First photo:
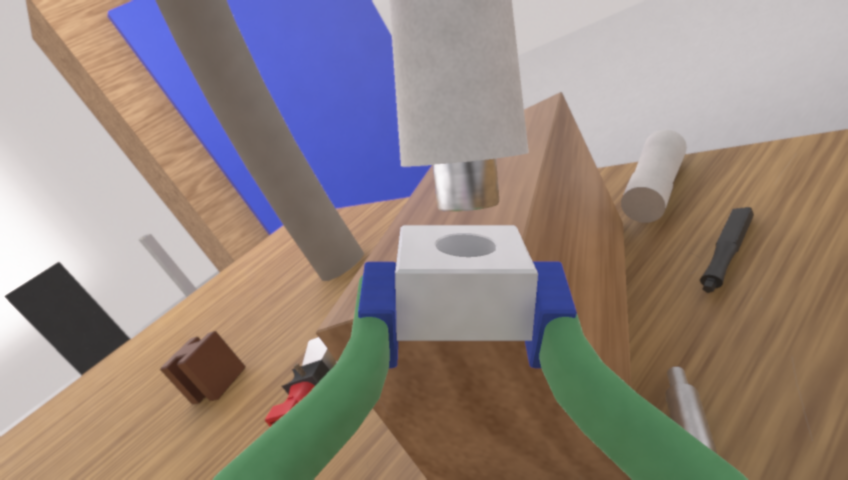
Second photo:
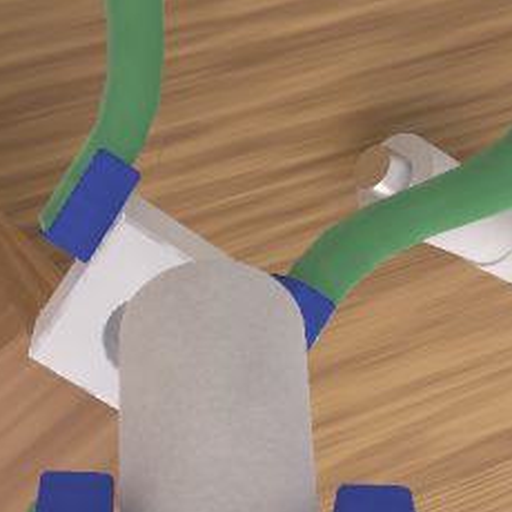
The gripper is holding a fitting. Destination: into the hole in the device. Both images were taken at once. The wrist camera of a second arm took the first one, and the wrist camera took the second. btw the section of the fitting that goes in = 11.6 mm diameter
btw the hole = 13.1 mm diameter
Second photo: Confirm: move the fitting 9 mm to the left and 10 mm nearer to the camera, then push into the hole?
No. That move goes the wrong way. Swing the fitting's back end 2 deg to the right and 13 deg nearer to the camera, pivoting on its leading end. Shift the fitting 9 mm to the left and 10 mm further from the camera. Then slide it straight in.
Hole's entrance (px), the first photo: x=466, y=244
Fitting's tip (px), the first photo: x=468, y=206
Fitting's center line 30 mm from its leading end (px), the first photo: x=453, y=37
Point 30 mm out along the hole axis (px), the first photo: x=470, y=103
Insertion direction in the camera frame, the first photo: [0.00, 0.93, 0.38]
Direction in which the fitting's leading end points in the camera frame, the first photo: [0.10, 0.98, 0.18]
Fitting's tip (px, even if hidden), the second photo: x=210, y=302
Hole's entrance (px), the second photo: x=148, y=338
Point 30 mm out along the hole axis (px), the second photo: x=149, y=428
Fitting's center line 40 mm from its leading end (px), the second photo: x=217, y=509
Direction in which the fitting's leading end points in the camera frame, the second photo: [0.03, -0.62, 0.78]
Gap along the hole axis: 13 mm
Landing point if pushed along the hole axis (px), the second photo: x=205, y=271
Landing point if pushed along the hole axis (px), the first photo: x=466, y=270
